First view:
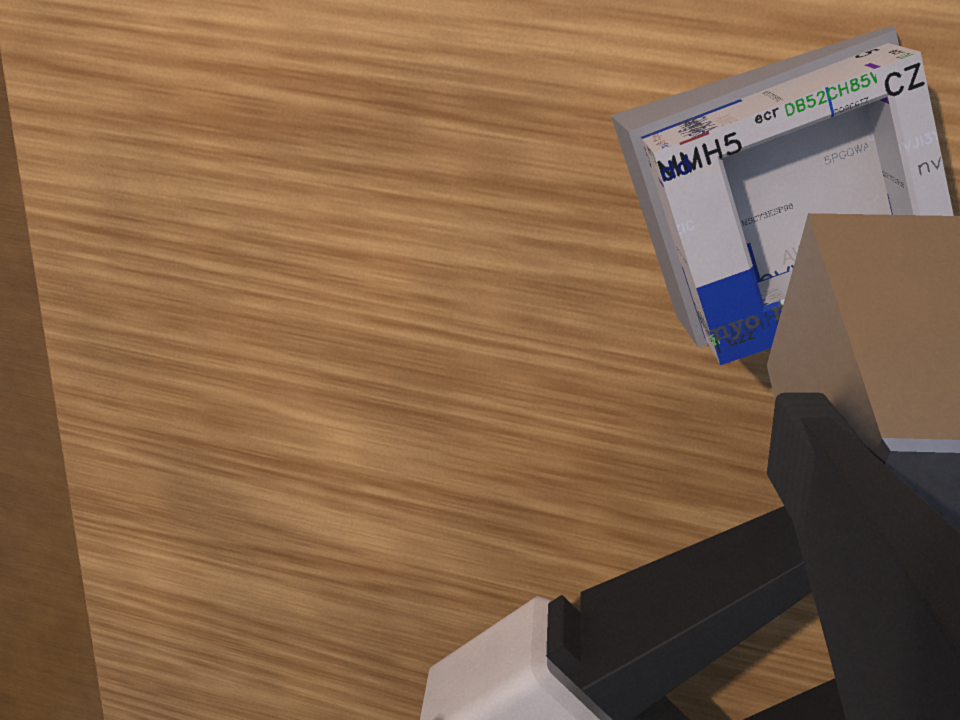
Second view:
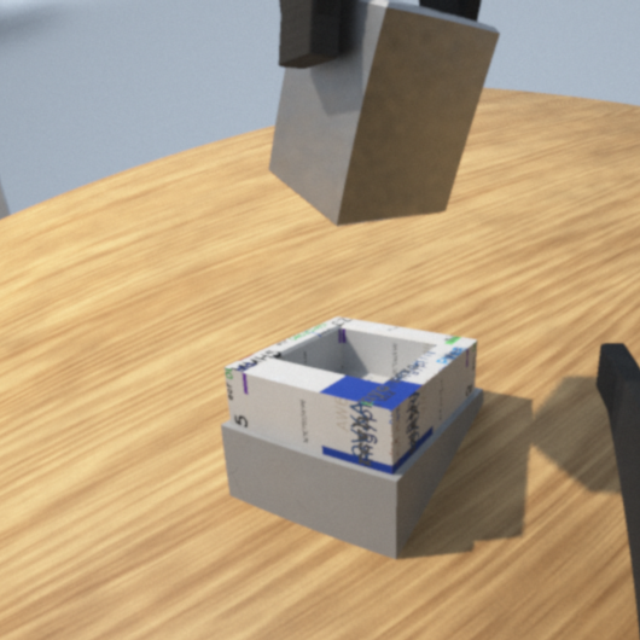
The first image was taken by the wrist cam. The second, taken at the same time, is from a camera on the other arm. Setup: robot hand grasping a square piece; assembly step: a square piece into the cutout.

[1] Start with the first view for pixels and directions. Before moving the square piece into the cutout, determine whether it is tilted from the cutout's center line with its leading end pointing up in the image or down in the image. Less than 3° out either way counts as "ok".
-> Up
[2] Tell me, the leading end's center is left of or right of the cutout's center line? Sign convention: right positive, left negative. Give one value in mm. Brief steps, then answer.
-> Leading end at (884, 292), cutout at (824, 206)
Gap along the axis ≈ 46.7 mm
Pushed straight in, it lands at (805, 222)
Its miss has a component of 17.7 px left
Scale that way ≈ 4.49 px/mm
Offset = 17.7 / 4.49 = 3.9 mm
So: -3.9
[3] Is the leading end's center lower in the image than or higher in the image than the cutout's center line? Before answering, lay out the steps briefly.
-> Leading end at (884, 292), cutout at (824, 206)
Gap along the axis ≈ 46.7 mm
Pushed straight in, it lands at (805, 222)
Its miss has a component of 16.2 px down in the image
Scale that way ≈ 4.43 px/mm
Offset = 16.2 / 4.43 = 3.7 mm
So: Lower
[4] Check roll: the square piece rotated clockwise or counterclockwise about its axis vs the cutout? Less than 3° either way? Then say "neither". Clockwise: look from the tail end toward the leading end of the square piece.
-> Clockwise
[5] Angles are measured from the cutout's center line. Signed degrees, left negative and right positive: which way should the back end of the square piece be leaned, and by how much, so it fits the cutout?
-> +3°
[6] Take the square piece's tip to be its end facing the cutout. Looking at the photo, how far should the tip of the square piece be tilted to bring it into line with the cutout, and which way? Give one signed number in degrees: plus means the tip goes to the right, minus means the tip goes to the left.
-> -3°
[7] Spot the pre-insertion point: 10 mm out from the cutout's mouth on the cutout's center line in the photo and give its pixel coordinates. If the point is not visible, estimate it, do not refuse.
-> (840, 218)
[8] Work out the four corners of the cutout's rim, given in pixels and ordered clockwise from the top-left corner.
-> (722, 159), (889, 97), (923, 252), (765, 307)
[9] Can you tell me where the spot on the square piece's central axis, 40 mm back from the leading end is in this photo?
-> (950, 463)
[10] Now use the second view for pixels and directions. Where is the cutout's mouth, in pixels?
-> (358, 349)
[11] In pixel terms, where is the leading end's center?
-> (355, 193)
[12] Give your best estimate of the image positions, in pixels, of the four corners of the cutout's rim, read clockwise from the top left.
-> (272, 357), (341, 325), (438, 341), (381, 381)
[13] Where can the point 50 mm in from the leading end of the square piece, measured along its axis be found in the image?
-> (398, 11)
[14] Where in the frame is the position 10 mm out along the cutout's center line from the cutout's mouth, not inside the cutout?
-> (357, 317)
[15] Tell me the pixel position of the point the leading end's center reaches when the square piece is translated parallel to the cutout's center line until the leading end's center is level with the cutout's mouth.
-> (355, 355)
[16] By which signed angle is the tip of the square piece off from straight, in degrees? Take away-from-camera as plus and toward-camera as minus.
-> +19°
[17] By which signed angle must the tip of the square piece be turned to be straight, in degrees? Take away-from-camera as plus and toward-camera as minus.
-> -19°
